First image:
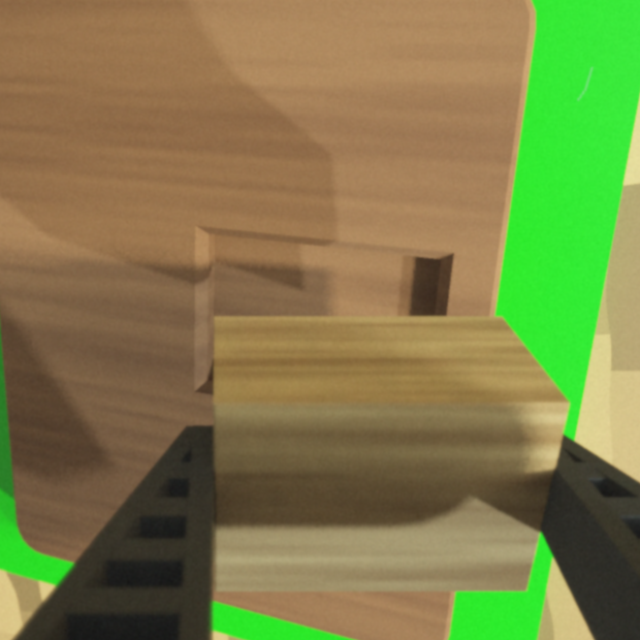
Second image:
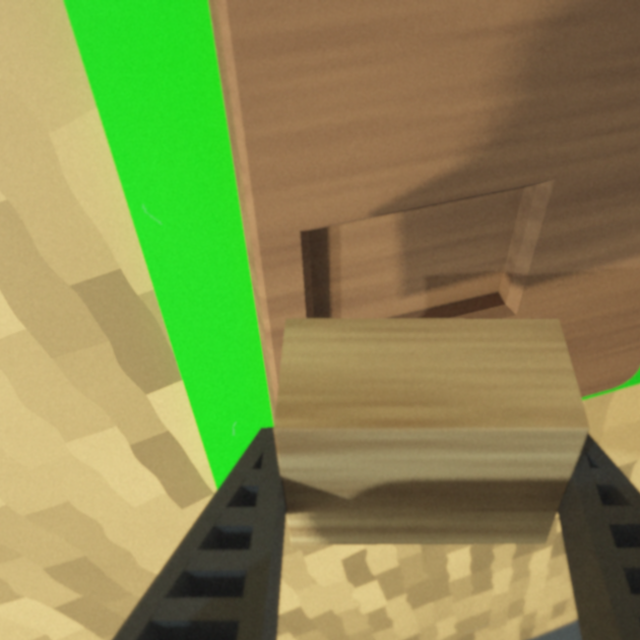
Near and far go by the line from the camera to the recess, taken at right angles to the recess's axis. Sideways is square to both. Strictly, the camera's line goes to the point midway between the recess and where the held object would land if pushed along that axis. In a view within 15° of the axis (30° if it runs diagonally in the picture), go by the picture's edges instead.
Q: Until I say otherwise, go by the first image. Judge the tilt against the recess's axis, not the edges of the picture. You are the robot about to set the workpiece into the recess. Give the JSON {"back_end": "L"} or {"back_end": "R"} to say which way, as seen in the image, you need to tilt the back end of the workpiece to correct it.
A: {"back_end": "L"}
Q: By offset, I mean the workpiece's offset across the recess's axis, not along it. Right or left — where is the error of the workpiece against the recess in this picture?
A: Right
